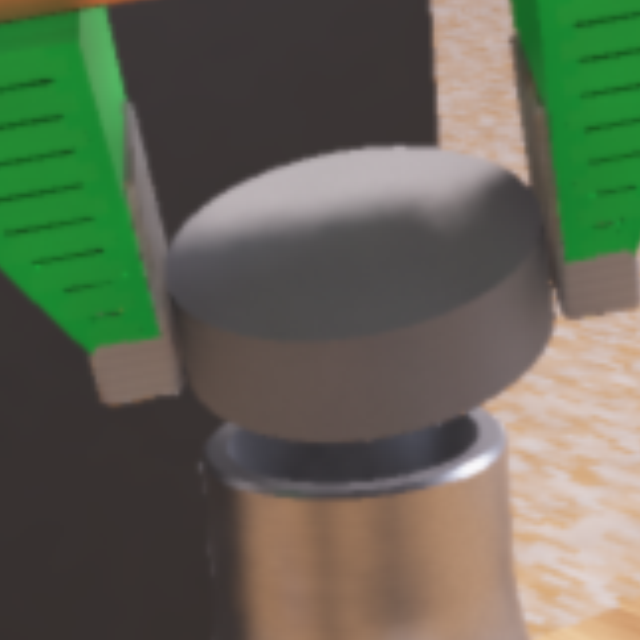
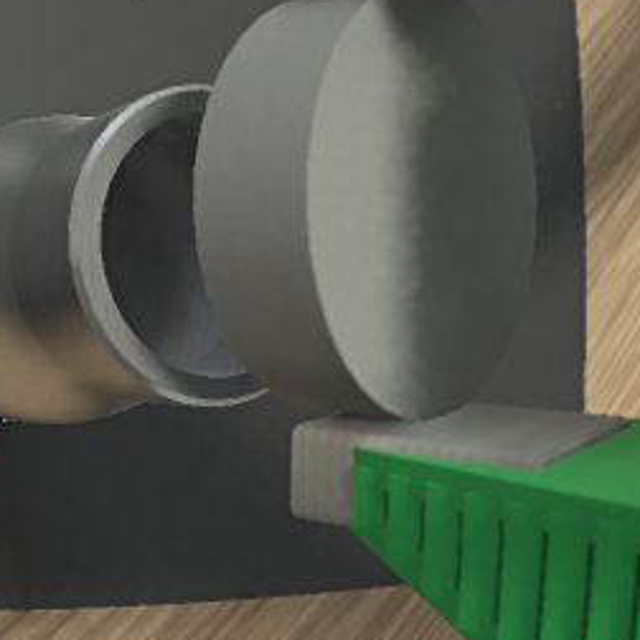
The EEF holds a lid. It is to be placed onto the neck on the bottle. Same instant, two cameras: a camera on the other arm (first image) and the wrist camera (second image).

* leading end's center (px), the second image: [332, 202]
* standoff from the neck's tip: 12.8 mm
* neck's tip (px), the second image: [218, 243]

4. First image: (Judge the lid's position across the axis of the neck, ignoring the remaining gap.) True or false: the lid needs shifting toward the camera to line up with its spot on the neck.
False
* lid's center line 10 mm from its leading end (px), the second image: [421, 199]
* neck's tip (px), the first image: [354, 437]

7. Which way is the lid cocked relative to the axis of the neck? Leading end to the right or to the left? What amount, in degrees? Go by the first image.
5.8 deg right

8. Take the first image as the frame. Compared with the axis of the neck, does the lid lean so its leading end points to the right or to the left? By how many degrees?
5.8 deg right
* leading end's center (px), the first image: [371, 337]
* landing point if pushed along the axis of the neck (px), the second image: [255, 217]
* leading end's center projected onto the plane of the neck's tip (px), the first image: [379, 451]
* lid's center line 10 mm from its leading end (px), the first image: [356, 255]
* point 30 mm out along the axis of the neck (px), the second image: [423, 206]
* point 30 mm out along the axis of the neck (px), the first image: [334, 168]

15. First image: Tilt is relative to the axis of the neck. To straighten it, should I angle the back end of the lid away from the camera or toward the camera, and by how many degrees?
Away from the camera, 14.0 degrees
